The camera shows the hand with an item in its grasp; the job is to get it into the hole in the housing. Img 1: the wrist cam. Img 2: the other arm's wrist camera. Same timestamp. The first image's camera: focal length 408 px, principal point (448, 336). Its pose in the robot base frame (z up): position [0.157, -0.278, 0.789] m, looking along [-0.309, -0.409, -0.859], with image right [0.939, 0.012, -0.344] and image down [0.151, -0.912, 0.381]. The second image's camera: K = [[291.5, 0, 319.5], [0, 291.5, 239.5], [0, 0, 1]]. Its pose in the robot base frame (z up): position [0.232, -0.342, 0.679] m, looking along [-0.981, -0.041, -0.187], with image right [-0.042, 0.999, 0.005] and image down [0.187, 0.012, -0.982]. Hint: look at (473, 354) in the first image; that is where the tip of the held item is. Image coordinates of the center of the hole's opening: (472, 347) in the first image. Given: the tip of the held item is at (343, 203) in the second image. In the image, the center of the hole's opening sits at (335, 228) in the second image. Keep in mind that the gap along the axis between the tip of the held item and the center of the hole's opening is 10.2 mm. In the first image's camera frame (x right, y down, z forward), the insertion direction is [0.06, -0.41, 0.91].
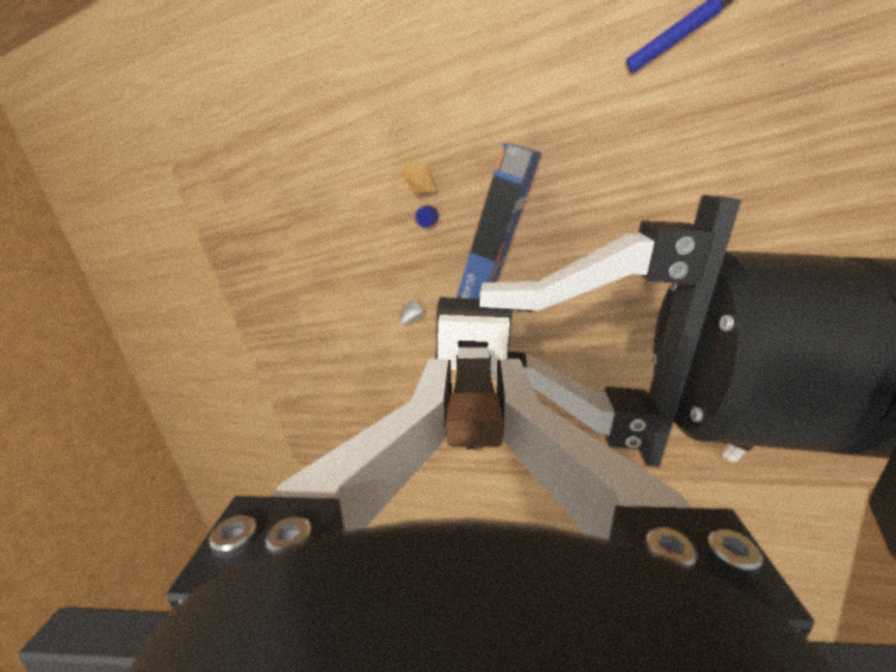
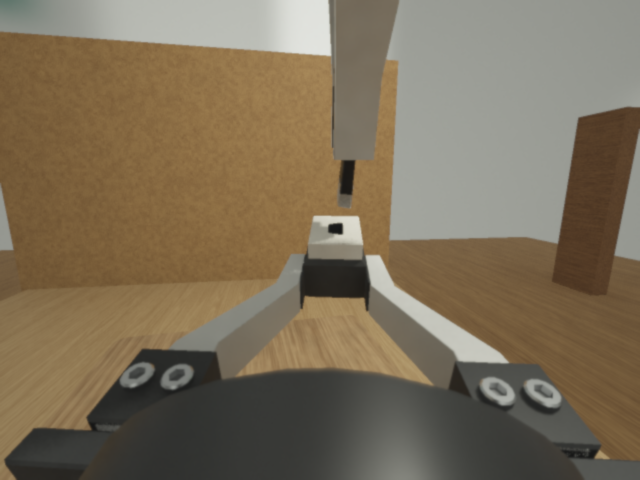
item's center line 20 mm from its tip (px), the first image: (473, 381)
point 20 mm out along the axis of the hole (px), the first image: (472, 375)
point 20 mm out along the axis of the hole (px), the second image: (336, 176)
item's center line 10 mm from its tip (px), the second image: (346, 176)
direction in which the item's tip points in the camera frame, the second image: [-0.06, 0.88, 0.47]
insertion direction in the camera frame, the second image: [0.01, 0.89, 0.46]
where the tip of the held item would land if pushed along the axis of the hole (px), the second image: (342, 228)
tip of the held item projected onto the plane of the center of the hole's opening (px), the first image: (473, 341)

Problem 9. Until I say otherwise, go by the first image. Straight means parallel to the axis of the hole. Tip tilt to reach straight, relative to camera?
4° toward the camera.

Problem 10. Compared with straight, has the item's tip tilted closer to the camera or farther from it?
Farther from the camera.

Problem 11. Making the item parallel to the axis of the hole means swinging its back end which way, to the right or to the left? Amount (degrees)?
0 degrees

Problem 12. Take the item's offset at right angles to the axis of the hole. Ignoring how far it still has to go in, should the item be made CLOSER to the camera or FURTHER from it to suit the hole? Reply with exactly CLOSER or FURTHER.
FURTHER

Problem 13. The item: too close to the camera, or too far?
Too close

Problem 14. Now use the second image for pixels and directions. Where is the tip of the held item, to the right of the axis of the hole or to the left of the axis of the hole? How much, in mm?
2.7 mm right

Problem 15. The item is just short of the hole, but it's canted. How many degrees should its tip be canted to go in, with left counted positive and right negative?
-4°

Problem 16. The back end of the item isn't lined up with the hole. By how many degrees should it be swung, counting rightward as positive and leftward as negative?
-4°
